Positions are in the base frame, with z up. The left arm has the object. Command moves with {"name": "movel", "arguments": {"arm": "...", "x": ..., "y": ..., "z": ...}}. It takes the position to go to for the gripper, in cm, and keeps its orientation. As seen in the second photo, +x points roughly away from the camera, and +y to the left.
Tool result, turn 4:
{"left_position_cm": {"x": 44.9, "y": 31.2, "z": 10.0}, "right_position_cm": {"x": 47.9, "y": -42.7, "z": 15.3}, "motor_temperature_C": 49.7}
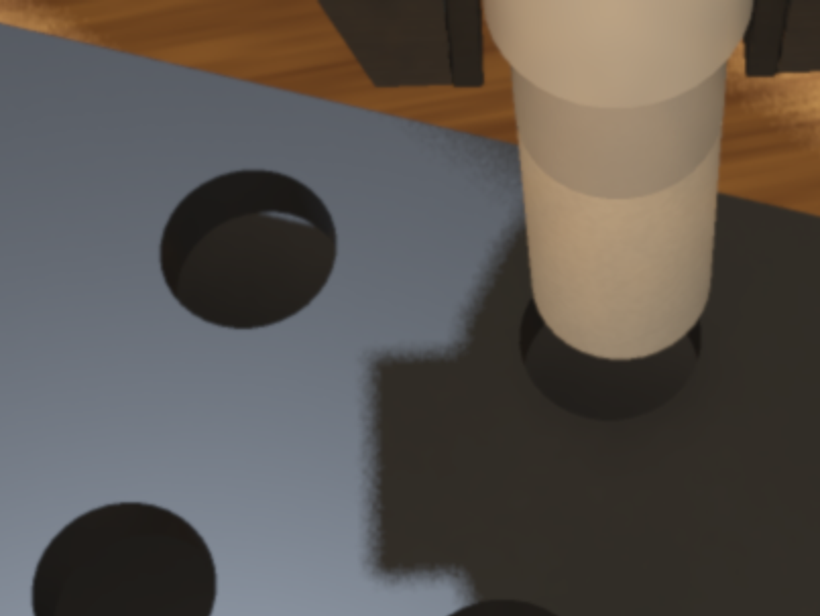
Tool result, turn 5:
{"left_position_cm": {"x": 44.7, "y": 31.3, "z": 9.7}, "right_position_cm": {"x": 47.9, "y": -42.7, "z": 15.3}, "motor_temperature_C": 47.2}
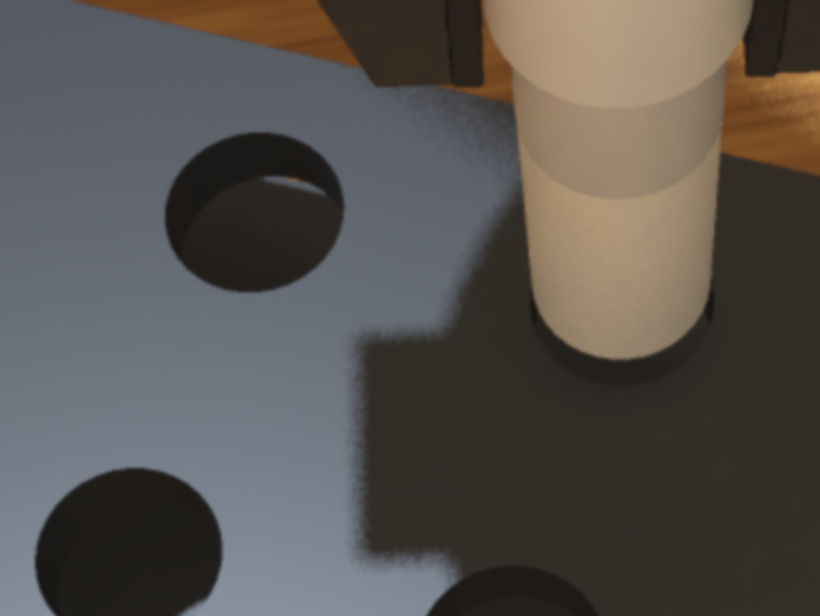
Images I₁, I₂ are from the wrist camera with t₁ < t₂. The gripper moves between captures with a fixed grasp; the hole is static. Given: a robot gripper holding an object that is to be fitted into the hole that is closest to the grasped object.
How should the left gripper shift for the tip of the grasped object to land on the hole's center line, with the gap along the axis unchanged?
{"name": "movel", "arguments": {"arm": "left", "x": 44.7, "y": 31.3, "z": 9.7}}
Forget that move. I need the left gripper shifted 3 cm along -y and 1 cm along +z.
{"name": "movel", "arguments": {"arm": "left", "x": 44.7, "y": 28.3, "z": 10.7}}
